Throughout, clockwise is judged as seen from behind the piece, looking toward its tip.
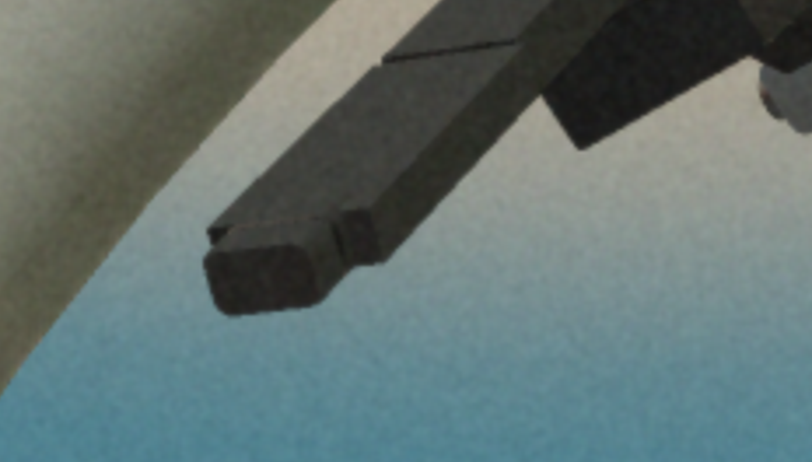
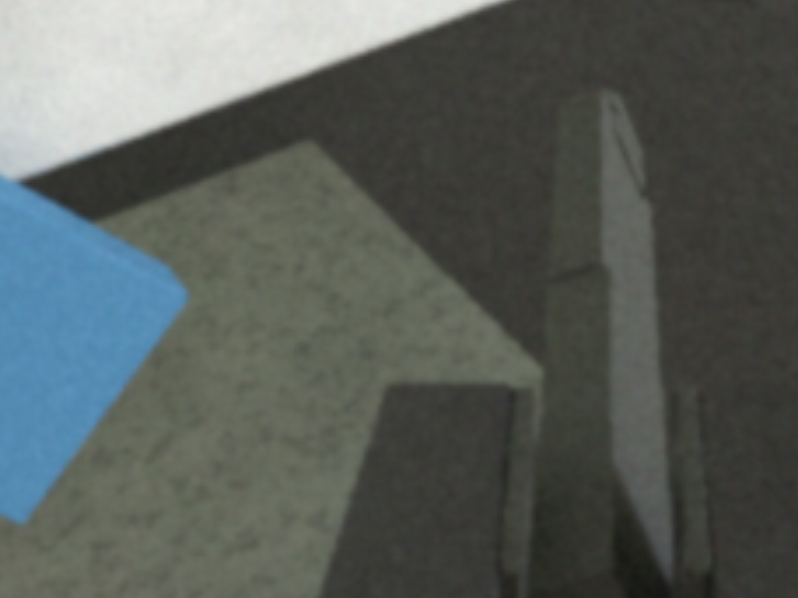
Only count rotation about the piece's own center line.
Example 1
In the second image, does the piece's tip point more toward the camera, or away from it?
away
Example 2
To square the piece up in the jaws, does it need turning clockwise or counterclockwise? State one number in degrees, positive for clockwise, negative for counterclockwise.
20.7
